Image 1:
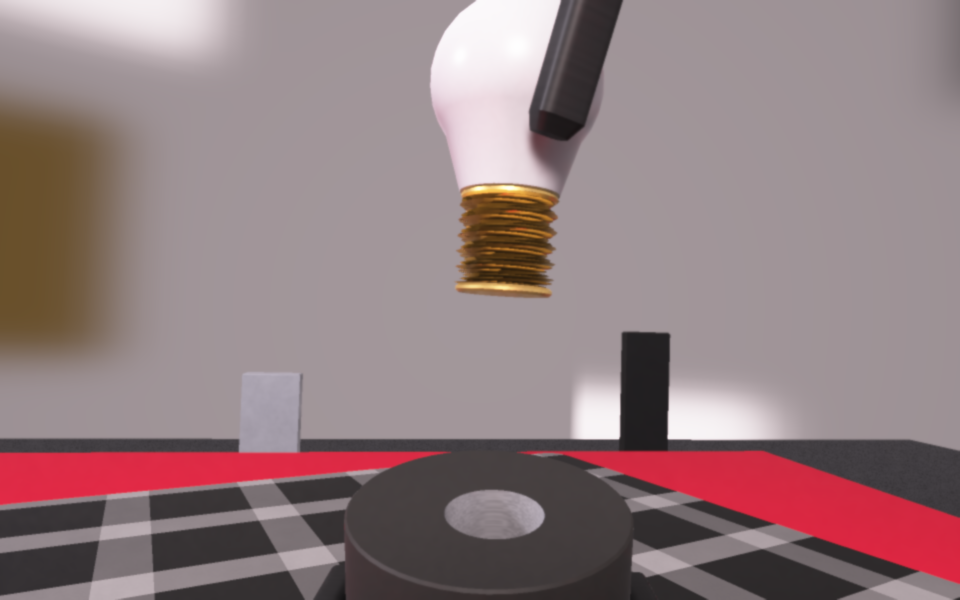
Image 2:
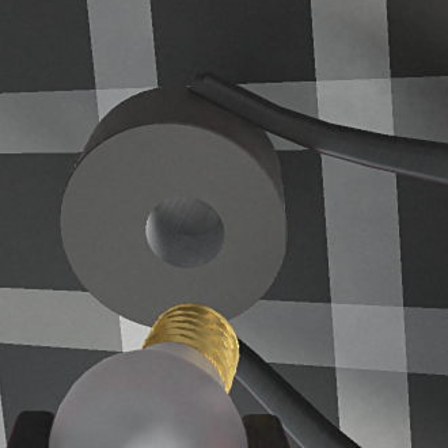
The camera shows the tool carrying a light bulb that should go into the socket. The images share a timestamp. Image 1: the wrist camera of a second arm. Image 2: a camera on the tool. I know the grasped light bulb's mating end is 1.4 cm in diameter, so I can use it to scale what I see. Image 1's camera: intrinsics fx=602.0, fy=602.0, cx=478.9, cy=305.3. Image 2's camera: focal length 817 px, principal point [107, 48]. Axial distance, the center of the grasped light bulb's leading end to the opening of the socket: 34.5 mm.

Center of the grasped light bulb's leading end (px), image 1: [503, 294]
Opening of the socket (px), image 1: [494, 512]
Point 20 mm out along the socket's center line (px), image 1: [496, 387]
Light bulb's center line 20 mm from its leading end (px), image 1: [512, 152]
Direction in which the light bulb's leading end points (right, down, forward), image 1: [-0.07, 1.00, -0.03]
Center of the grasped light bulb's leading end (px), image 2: [195, 343]
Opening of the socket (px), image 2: [185, 232]
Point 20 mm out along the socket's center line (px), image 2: [176, 286]
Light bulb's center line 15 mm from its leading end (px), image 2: [174, 393]
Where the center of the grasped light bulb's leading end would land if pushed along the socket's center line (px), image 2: [205, 238]
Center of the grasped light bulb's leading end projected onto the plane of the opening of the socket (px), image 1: [499, 526]
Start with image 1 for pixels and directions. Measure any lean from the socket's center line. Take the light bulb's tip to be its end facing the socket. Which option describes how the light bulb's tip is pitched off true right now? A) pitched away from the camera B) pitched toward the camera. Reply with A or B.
B
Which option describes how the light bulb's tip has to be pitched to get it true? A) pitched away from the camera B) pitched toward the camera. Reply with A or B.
A
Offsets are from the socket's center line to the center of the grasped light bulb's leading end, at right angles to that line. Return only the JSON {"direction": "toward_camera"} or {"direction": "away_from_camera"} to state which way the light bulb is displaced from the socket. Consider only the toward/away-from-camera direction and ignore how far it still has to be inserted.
{"direction": "toward_camera"}
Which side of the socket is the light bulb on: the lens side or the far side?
the lens side
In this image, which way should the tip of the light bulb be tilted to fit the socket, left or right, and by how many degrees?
Right, 3 degrees
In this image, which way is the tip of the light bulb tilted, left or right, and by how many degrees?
Left, 3 degrees
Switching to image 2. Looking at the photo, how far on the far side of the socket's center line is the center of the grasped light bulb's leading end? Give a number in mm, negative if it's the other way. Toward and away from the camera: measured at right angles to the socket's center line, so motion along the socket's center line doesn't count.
0.6
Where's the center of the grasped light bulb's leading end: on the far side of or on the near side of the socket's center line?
Far side
